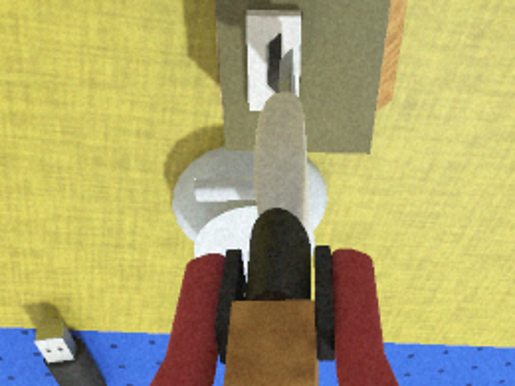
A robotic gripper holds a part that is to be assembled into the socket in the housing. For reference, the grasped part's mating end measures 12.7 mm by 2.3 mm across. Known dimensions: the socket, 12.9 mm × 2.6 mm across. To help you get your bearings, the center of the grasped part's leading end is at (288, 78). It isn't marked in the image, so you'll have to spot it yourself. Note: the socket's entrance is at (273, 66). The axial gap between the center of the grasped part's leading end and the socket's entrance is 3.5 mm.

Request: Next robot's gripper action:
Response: Roll the part 4.8° clockwise, as seen from its rear end. Shift the part 2.7 mm left. Then guide it straight in.
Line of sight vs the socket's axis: 33.4°
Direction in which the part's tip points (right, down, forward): [0.04, -0.72, 0.69]
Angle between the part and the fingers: 10.6°
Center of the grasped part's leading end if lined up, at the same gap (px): (273, 78)
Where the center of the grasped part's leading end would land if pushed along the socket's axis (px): (288, 66)
